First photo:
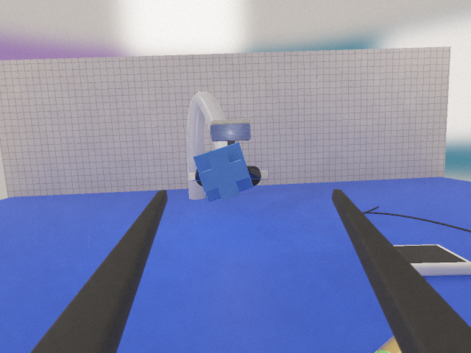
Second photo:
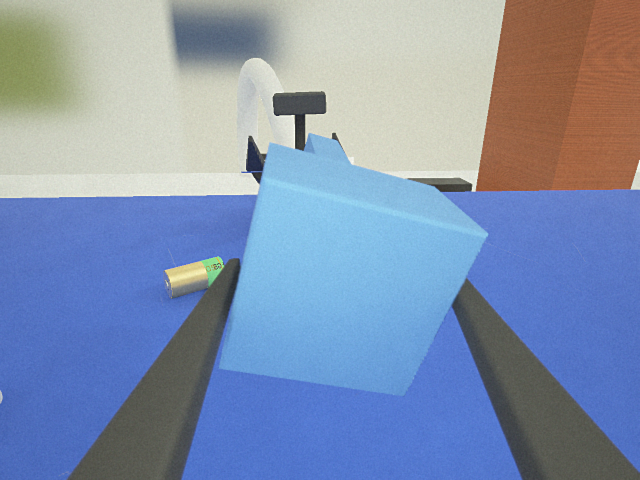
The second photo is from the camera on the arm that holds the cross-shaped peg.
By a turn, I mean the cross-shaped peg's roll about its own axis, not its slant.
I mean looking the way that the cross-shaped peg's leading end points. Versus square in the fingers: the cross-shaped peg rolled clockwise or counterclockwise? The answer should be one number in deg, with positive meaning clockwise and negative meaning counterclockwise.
17

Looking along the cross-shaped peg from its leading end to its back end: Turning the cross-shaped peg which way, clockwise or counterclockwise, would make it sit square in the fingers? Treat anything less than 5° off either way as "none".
Clockwise

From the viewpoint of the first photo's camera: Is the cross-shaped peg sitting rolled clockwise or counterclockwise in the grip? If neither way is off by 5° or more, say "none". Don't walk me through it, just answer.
Counterclockwise

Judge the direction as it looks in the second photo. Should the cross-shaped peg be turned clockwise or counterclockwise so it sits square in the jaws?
Counterclockwise
